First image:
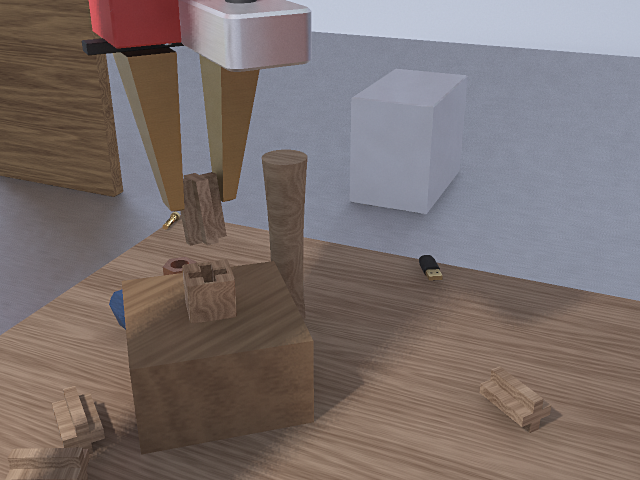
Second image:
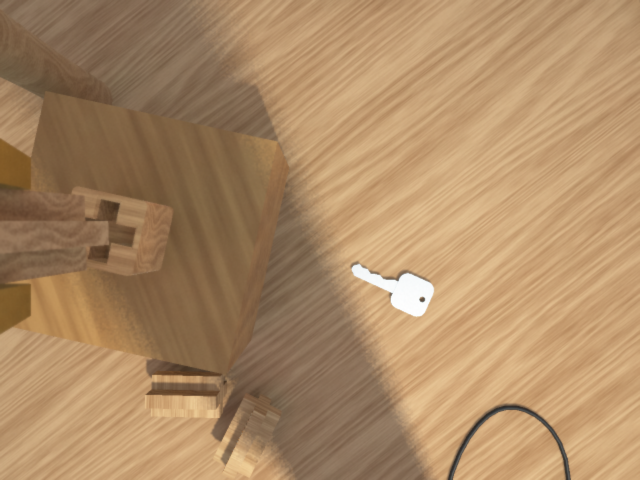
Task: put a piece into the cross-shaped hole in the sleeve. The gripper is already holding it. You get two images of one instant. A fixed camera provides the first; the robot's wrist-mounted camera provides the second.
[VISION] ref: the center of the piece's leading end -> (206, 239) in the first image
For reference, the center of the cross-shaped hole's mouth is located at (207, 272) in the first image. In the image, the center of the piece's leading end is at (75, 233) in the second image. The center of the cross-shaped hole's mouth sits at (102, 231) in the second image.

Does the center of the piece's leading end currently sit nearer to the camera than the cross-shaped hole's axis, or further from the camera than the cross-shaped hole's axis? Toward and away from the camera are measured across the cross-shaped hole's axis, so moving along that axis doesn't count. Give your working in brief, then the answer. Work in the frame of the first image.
The first image: tip at (206, 239), cross-shaped hole at (207, 272)
The second image: tip at (75, 233), cross-shaped hole at (102, 231)
Let g be the gap along the axis, d the offset away from the first image's camera, and s the offset to the right in the first image
s ≈ 0.8 mm
In the first image it looks 20.3 mm out along the axis: 0.88 g + 0.47 d = 20.3
In the second image it looks 7.6 mm out along the axis: 0.49 g + 0.84 d - 0.24 s = 7.6
Solving: g = 26.3 mm, d = -6.1 mm
Answer: Nearer
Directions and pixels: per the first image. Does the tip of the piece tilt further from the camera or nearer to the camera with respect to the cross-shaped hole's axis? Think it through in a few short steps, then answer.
If it were straight, the piece would be seen about 65° from end-on
It's seen about 73° from end-on
Its tail end leans 73 - 65 = 8° further from the camera, so its tip points nearer to the camera
Answer: Nearer
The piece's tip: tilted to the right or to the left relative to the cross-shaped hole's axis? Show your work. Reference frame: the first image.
Tip at (206, 239)
30 mm back along its center line: (198, 192)
If it were straight, that would be at (203, 194)
The difference has a component of 4.9 px to the left
At about 1.68 px/mm, that's 4.9 / 1.68 = 2.9 mm
Its tail end leans asin(2.9 / 30) = 6° that way, so its tip points to the right
Answer: Right
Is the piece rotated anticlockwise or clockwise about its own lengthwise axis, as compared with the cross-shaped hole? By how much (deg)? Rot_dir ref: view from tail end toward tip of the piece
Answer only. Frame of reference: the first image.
12° anticlockwise
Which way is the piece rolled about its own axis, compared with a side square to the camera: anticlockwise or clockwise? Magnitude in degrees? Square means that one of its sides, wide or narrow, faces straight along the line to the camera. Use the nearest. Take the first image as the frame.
16° anticlockwise
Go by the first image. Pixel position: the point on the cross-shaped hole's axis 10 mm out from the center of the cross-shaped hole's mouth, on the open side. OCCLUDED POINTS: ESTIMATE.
(206, 258)
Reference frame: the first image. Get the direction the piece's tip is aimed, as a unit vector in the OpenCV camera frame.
[0.12, 0.94, 0.32]
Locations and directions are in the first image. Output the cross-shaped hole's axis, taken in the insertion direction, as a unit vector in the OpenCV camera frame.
[0.00, 0.90, 0.44]
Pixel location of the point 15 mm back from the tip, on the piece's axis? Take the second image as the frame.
(33, 234)
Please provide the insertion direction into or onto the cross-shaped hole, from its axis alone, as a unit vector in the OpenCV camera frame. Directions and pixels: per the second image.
[0.01, 0.00, 1.00]
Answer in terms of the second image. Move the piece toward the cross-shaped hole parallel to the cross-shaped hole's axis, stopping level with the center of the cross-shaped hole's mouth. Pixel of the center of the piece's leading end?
(118, 234)
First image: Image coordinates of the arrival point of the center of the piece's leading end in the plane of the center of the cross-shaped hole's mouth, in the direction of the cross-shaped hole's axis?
(209, 276)
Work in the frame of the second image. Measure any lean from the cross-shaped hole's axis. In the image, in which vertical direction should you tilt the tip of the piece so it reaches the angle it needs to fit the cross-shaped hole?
Down
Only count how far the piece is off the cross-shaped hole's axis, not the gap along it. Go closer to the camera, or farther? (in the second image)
Farther.
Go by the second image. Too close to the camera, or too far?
Too close.
